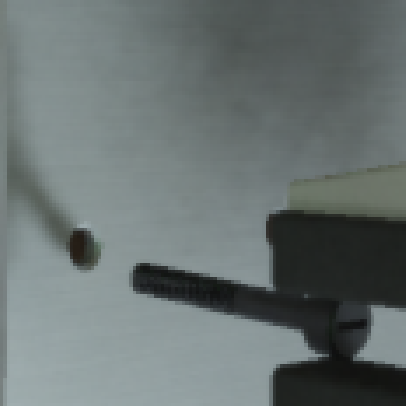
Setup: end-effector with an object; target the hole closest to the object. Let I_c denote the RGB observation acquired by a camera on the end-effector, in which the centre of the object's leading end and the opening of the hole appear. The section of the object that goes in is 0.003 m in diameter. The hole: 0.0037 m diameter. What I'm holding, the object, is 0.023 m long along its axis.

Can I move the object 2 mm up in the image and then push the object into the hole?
Not yet. Swing the object's tail end 3° up in the image, pivoting on its leading end. Then make that move, and guide it straight in.
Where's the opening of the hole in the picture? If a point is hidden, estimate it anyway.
(85, 246)
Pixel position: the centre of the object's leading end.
(140, 277)
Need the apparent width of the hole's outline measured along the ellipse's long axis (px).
39 px
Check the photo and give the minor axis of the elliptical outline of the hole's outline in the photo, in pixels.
27 px
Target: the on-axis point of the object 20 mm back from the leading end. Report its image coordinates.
(324, 318)
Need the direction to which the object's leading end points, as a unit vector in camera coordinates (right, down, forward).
[-0.59, -0.06, 0.81]
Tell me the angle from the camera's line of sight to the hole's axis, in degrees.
46°
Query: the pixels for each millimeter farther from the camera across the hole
7.3
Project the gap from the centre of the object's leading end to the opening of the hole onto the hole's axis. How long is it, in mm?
7 mm
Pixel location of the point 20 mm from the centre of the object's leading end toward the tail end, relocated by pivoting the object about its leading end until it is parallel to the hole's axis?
(326, 304)
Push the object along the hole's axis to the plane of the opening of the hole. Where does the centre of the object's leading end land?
(85, 269)
